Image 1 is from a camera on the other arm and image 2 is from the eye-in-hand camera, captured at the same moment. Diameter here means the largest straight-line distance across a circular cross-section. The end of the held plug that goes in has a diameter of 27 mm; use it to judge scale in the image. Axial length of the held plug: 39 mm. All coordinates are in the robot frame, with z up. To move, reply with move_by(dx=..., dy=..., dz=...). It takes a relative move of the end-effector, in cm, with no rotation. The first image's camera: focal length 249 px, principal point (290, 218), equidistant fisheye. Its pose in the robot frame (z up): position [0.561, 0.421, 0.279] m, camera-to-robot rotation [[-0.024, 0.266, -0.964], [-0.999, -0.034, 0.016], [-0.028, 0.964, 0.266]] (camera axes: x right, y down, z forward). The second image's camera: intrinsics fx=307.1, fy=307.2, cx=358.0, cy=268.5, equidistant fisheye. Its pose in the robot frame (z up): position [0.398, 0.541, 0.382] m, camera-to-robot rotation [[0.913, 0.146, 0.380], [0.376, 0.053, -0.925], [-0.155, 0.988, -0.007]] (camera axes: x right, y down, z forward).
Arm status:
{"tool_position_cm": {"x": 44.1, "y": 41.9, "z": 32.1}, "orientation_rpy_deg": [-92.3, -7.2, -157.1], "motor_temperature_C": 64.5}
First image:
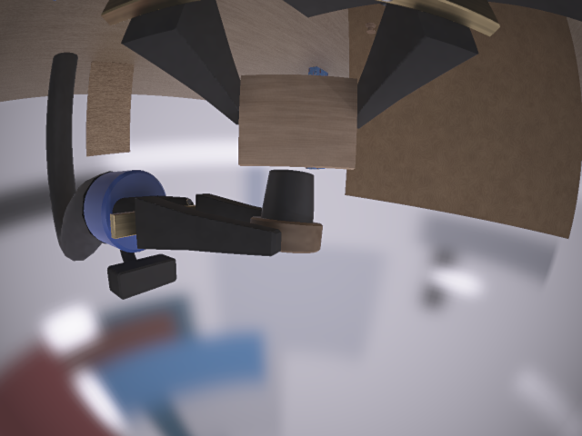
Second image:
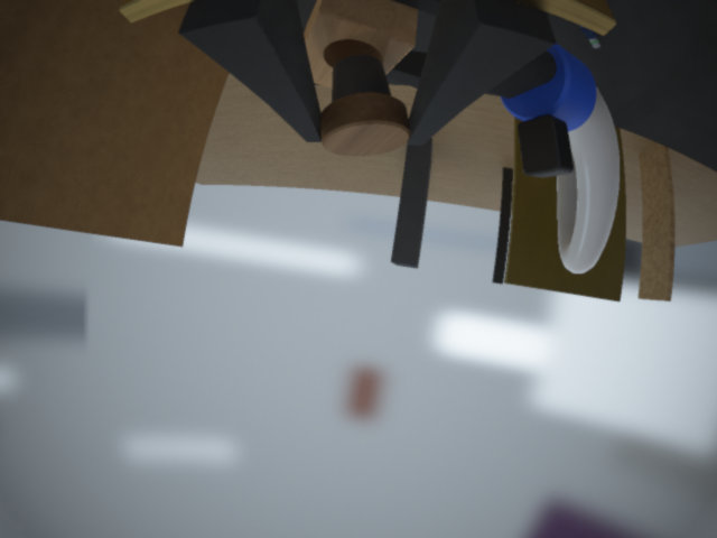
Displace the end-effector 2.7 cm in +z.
move_by(dx=0.0, dy=0.0, dz=2.7)

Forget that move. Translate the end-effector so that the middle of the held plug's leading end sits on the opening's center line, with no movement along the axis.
move_by(dx=-0.4, dy=0.2, dz=0.0)
